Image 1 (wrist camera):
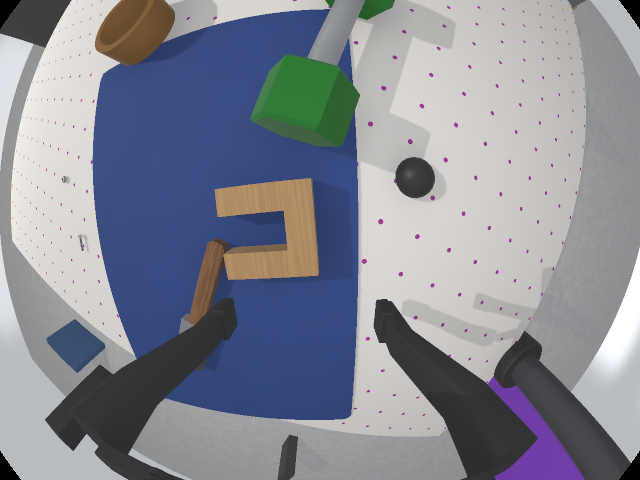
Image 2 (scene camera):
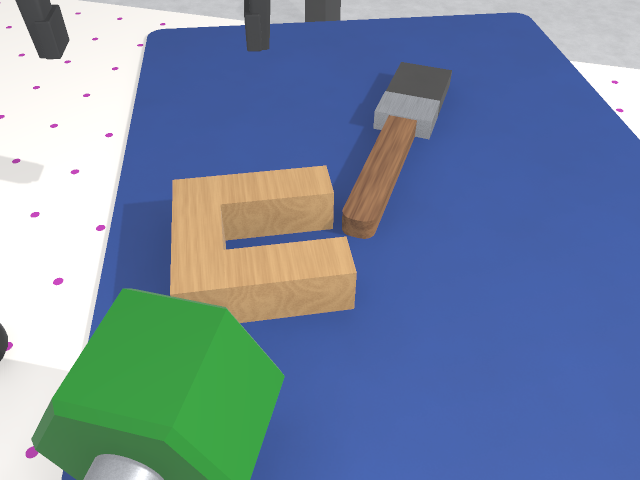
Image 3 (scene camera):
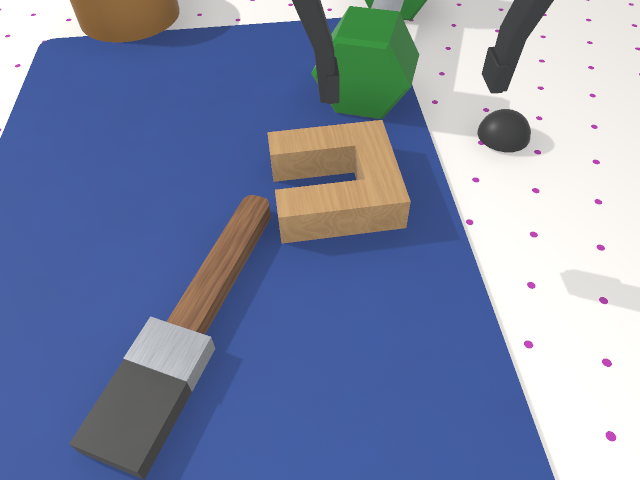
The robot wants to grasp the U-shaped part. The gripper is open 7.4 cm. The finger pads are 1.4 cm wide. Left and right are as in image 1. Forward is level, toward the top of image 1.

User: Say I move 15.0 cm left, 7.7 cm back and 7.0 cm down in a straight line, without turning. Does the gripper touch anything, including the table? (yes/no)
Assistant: no
